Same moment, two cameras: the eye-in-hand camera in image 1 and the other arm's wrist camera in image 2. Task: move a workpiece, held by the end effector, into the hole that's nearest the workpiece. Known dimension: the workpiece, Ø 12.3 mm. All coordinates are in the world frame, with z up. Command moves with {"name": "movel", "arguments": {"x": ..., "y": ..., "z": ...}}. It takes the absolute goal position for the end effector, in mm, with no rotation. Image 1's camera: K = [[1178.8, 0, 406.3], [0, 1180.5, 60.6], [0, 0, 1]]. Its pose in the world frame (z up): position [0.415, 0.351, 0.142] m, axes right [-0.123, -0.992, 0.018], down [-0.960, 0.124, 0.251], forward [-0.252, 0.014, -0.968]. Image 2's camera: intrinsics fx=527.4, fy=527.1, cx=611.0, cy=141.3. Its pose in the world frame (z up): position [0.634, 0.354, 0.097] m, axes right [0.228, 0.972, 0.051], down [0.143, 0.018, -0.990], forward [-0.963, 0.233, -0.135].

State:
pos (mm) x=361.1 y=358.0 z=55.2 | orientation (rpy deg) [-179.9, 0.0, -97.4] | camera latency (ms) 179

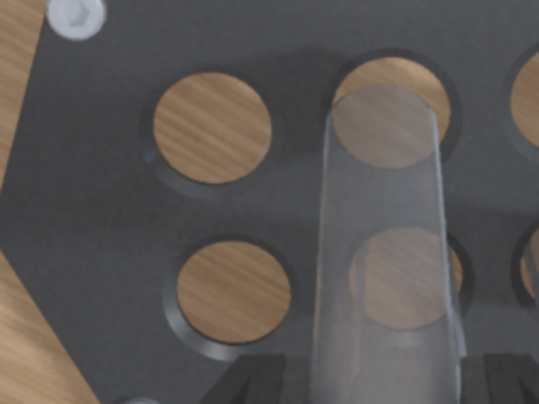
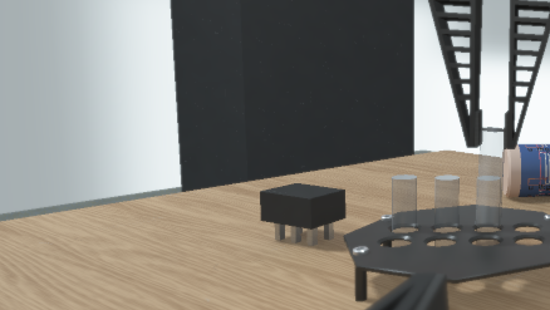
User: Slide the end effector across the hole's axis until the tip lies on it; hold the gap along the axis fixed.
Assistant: {"name": "movel", "arguments": {"x": 359.4, "y": 357.1, "z": 55.2}}
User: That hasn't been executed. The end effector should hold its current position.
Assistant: {"name": "movel", "arguments": {"x": 361.1, "y": 358.0, "z": 55.2}}
